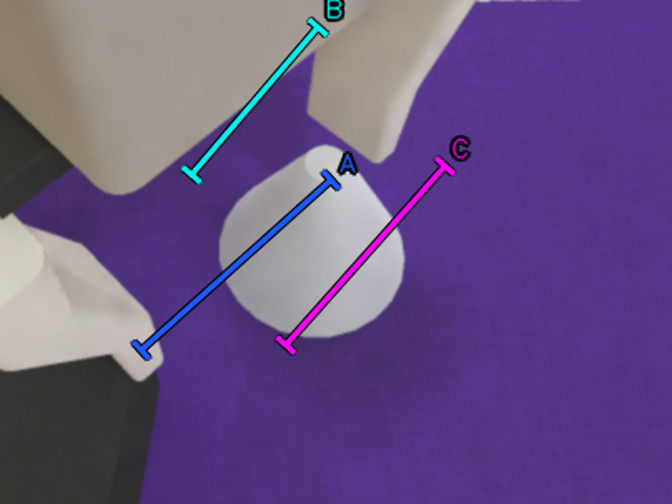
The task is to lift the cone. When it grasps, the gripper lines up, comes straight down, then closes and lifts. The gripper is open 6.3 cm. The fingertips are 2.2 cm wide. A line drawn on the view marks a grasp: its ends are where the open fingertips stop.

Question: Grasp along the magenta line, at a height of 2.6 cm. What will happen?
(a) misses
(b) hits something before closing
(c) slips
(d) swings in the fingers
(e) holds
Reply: c
